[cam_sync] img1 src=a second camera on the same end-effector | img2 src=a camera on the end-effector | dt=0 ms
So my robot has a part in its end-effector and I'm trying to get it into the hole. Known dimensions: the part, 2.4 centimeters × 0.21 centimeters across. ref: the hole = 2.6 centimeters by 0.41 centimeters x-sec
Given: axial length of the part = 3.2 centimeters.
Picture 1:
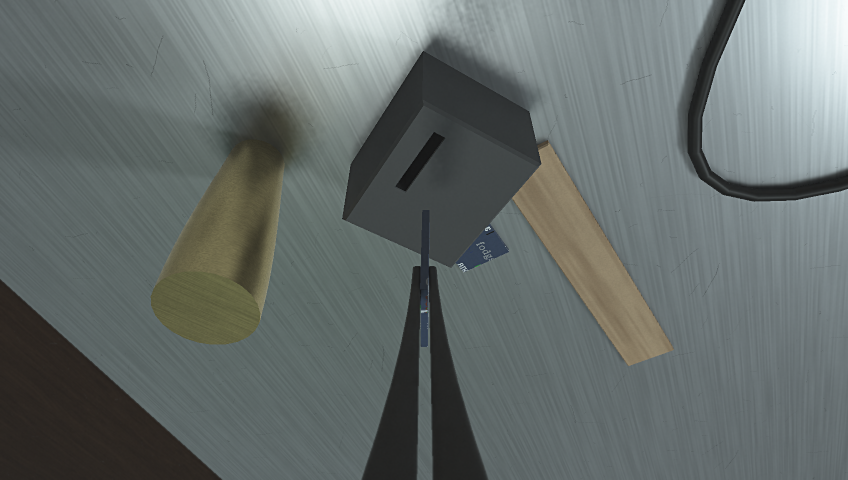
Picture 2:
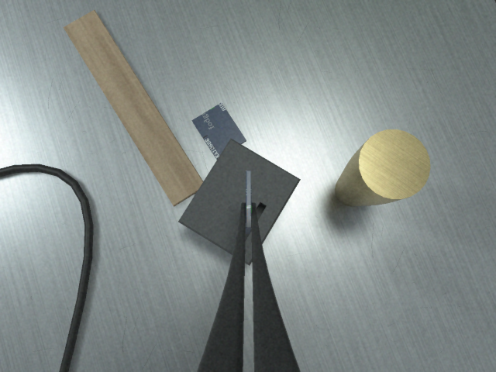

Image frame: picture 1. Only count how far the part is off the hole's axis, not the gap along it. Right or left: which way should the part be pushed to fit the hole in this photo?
It should be pushed to the left.

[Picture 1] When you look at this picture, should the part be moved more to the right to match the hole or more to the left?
left

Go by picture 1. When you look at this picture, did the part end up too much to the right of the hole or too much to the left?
right

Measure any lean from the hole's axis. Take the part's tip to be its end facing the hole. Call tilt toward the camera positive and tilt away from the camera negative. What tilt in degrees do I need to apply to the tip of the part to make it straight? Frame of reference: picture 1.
-2°

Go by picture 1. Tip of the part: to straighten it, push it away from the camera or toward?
Away

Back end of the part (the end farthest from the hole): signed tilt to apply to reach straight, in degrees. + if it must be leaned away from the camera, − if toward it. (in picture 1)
-2°

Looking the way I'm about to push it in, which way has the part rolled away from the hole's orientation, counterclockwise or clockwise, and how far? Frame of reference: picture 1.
Counterclockwise, 31°.

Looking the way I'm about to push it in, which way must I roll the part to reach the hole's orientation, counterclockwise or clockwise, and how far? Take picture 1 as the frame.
Clockwise, 31°.

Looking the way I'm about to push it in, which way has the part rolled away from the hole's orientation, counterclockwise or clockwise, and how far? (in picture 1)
Counterclockwise, 31°.

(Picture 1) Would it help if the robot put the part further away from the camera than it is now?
No

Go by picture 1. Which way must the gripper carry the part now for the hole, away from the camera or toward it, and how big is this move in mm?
Toward the camera, 4 mm.

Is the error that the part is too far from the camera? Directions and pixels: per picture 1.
Yes
